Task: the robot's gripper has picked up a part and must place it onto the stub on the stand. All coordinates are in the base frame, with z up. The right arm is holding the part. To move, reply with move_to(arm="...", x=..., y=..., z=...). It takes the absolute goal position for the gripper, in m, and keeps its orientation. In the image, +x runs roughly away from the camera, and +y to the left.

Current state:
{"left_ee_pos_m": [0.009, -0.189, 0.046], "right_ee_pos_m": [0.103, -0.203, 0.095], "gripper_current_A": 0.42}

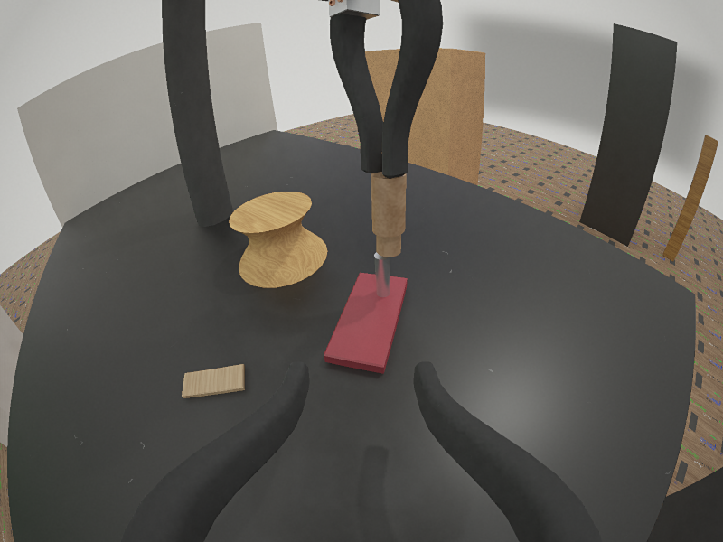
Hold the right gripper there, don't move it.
move_to(arm="right", x=0.103, y=-0.203, z=0.095)
